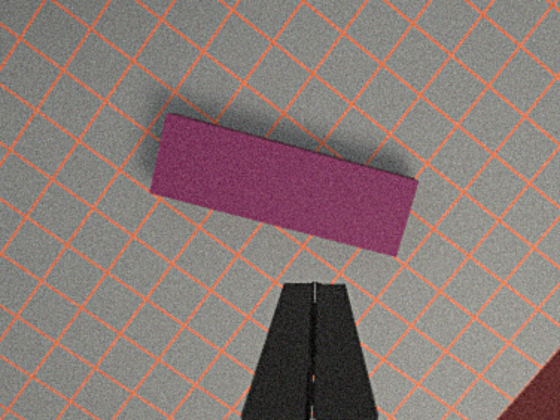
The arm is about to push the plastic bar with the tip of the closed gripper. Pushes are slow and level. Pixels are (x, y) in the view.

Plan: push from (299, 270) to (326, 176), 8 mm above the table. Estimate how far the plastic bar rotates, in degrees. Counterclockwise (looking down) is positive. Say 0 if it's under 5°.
31
